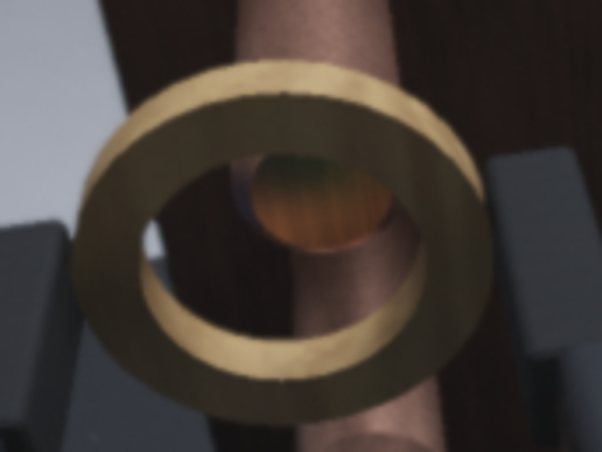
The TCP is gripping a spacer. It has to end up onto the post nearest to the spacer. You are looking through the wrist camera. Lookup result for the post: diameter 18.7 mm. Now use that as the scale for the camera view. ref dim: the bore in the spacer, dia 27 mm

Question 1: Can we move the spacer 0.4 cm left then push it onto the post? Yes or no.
No. That move goes the wrong way. Move the spacer 0.4 cm right. Then push it straight on.

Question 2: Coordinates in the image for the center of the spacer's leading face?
(282, 237)

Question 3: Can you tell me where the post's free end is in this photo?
(321, 192)

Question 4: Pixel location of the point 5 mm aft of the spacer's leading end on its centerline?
(282, 269)

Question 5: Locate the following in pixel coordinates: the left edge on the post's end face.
(250, 194)

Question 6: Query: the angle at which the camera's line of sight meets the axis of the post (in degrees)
35.2 degrees

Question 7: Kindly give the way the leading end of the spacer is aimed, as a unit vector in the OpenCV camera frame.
[0.00, -0.60, 0.80]

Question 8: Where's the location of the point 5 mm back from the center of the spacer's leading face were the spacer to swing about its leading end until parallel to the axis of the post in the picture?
(282, 269)

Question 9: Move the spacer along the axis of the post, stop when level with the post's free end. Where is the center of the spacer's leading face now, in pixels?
(282, 185)
